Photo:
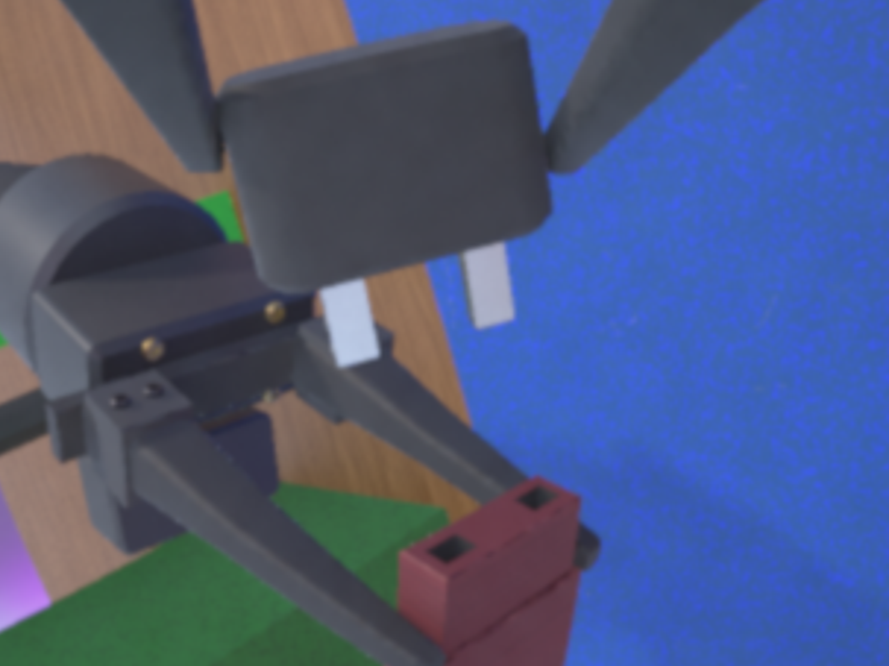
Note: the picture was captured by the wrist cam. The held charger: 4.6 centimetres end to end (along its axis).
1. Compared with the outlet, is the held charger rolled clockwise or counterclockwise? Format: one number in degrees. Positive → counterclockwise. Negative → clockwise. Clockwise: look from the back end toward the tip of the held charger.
-29.6
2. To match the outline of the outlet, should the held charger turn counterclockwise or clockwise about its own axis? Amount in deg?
counterclockwise, 29.6°
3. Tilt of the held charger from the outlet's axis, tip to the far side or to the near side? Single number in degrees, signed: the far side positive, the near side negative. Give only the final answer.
3.8
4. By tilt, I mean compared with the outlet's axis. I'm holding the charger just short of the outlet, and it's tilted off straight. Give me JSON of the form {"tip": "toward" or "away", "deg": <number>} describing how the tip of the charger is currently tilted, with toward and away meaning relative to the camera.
{"tip": "away", "deg": 3.8}
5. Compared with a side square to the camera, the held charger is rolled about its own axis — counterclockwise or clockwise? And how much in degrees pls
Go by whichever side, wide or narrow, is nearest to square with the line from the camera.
counterclockwise, 11.0°
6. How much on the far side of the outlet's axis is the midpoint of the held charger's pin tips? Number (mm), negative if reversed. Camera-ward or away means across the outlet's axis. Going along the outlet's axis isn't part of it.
1.4
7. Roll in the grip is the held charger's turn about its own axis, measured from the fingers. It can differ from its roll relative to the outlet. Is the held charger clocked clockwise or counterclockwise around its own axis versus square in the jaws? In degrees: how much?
counterclockwise, 8.9°
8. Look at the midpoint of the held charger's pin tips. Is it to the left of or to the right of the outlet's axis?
left
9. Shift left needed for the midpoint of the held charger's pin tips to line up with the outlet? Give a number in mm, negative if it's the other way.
-13.1
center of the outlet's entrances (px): [496, 522]
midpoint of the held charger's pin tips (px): [425, 340]
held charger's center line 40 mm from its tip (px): [376, 86]
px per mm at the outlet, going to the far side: 3.3
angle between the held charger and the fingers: 53.4°
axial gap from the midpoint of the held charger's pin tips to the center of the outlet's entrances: 32.4 mm
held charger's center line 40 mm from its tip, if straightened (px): [429, 80]
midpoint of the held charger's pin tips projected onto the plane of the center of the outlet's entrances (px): [419, 513]
